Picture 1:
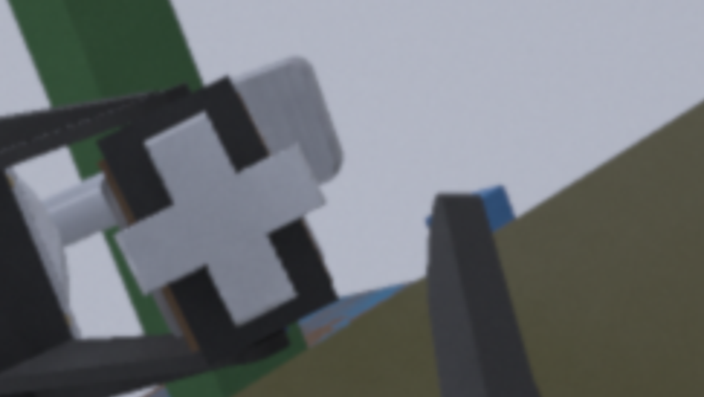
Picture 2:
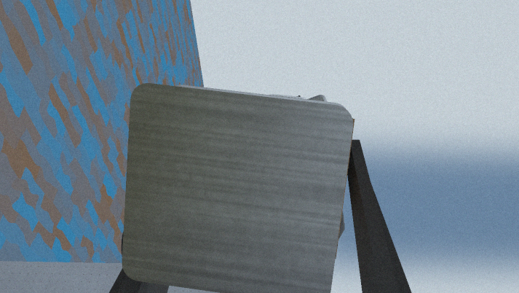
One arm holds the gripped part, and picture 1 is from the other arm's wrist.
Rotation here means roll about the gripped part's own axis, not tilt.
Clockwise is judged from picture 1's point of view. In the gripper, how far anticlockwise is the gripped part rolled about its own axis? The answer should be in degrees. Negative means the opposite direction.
5

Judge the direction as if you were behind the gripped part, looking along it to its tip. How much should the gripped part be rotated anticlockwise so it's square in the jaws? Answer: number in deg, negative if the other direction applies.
5

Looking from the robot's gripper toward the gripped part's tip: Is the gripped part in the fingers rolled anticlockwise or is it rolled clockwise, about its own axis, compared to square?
clockwise

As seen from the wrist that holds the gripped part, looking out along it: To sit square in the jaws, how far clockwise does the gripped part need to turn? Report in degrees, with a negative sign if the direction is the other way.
-5
